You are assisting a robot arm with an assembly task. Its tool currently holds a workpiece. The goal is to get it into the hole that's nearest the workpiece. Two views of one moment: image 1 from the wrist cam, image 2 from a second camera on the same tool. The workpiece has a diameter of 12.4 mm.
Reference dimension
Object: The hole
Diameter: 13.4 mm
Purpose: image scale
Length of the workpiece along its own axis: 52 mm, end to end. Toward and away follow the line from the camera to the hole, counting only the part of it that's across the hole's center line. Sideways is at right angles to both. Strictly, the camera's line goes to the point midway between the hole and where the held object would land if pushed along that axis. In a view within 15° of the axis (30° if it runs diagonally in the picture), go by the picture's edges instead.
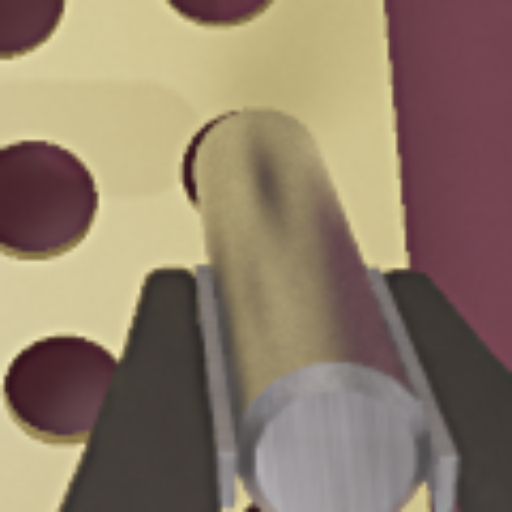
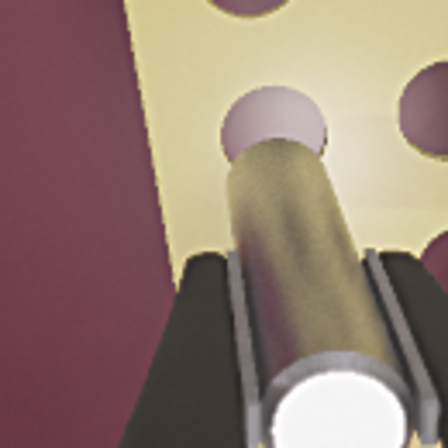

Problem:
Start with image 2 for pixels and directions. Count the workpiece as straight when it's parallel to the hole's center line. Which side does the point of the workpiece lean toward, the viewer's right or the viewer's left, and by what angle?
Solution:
The viewer's left, 2°
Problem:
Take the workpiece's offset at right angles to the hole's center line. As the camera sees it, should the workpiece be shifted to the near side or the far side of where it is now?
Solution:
the near side
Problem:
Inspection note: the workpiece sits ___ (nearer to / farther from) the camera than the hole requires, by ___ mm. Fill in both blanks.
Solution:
Farther from, 3 mm
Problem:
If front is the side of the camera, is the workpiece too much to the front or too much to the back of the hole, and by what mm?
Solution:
Too much to the back, 3 mm.
